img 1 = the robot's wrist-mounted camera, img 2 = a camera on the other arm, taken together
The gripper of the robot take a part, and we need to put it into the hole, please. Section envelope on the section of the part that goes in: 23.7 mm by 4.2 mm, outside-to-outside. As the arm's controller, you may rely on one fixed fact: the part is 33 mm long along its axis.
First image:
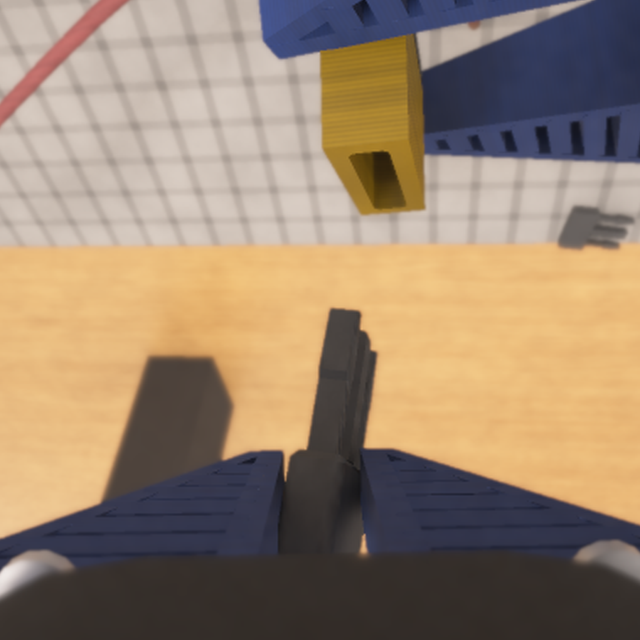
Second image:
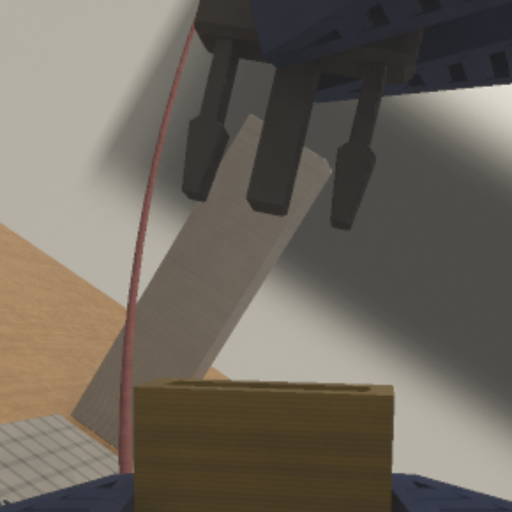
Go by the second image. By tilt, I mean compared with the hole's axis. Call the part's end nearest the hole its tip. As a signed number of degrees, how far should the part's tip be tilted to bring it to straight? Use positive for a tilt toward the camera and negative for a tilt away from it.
-6°
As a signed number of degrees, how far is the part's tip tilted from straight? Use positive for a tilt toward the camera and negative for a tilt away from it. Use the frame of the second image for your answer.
+6°
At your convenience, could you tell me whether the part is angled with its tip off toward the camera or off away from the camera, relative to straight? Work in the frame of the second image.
Toward
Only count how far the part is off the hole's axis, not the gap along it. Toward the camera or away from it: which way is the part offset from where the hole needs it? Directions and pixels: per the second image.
Away
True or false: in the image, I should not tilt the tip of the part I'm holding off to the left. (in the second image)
True
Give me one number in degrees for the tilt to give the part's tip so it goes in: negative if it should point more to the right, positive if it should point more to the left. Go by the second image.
-12°
